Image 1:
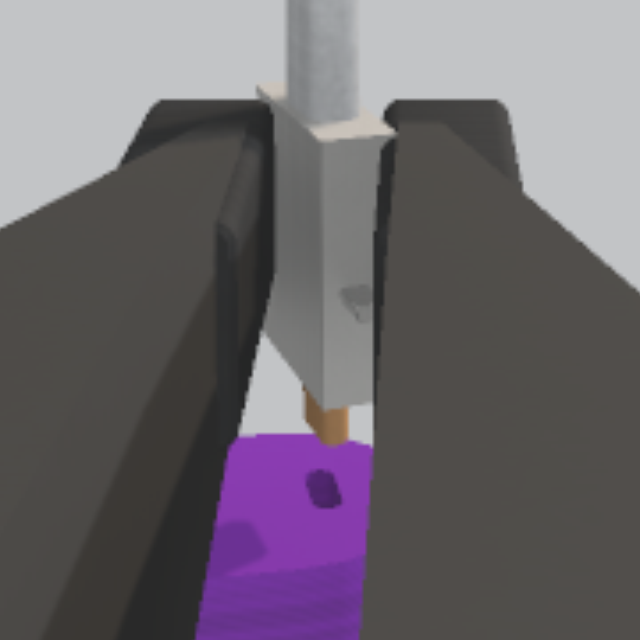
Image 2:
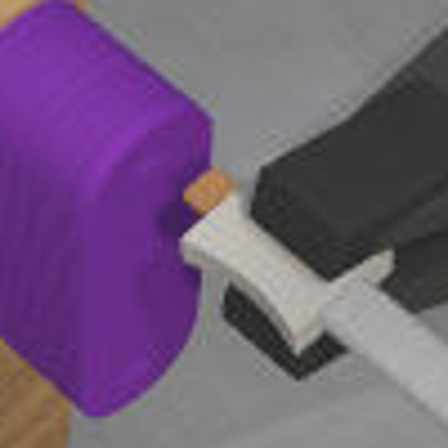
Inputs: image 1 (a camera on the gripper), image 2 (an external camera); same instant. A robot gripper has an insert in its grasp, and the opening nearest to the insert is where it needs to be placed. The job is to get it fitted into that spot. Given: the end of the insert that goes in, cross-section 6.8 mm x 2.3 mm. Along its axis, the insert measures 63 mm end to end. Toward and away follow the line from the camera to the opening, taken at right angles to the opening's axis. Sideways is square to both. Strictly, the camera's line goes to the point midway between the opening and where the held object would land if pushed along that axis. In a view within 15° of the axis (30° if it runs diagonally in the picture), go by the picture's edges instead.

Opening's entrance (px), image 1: (322, 488)
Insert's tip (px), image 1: (325, 429)
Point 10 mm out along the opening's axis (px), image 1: (321, 375)
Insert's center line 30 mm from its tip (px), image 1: (322, 70)
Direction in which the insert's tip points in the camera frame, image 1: [0.00, 0.99, 0.15]
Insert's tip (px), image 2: (199, 182)
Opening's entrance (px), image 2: (148, 165)
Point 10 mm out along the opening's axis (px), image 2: (200, 208)
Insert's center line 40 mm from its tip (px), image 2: (416, 362)
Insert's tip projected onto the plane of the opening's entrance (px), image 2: (165, 154)
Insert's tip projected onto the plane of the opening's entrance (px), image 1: (326, 506)
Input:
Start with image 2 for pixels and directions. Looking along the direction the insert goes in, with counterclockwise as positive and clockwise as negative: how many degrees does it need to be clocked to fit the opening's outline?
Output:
-9°
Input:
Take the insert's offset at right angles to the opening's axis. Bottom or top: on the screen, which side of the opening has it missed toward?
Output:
top
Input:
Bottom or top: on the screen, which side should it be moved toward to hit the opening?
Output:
bottom
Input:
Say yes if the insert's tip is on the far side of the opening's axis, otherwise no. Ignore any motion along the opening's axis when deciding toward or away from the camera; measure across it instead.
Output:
Yes
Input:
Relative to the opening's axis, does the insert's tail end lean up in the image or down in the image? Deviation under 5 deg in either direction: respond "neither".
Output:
neither
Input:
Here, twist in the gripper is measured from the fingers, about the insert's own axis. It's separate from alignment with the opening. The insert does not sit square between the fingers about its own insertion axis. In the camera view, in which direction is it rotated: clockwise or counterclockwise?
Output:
Counterclockwise
